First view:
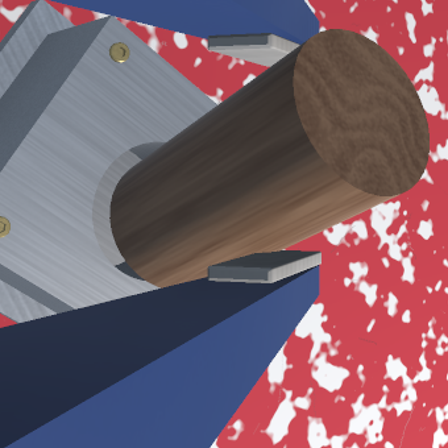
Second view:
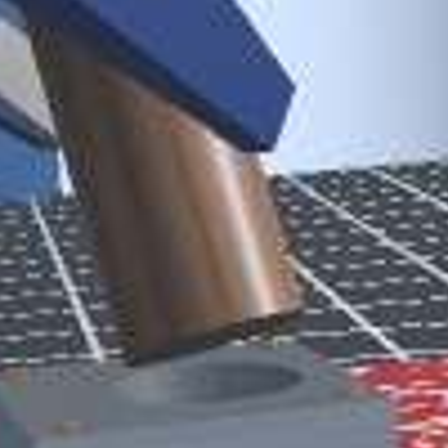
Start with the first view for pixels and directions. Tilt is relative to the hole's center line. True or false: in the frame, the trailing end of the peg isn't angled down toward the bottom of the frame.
True
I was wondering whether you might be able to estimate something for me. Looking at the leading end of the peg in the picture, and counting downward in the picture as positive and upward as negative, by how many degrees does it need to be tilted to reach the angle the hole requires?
-21°
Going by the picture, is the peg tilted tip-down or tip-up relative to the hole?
tip-down
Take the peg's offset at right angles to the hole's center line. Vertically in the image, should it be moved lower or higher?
Higher
